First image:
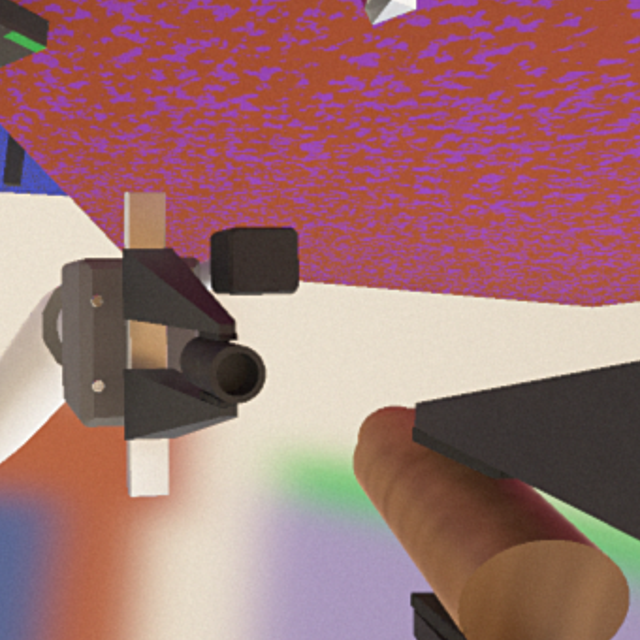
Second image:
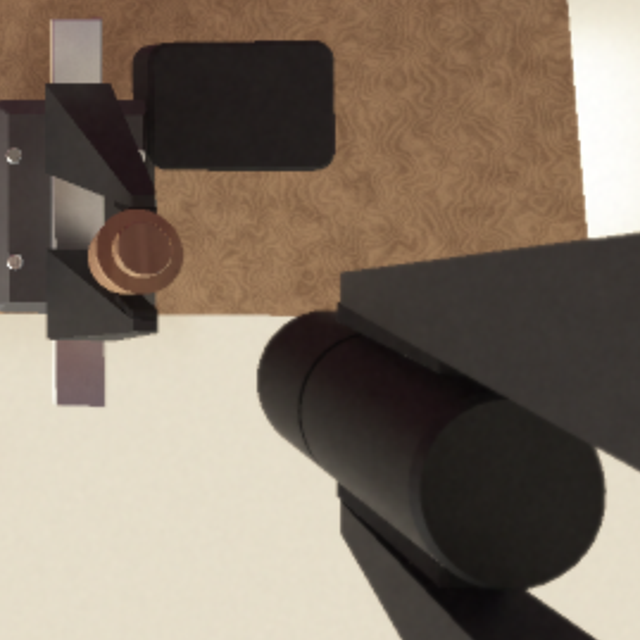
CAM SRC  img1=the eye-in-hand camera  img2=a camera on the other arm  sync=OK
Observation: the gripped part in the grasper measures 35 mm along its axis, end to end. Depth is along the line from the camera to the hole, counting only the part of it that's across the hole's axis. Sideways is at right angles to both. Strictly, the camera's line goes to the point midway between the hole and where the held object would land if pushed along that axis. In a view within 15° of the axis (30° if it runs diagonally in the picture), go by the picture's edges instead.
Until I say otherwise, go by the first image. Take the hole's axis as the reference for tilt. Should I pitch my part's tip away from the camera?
No.
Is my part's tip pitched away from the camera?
Yes.
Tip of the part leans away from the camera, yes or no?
Yes
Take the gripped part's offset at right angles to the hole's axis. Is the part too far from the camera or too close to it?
Too close to the camera, by 4.2 mm.
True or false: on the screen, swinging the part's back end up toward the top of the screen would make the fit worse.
False
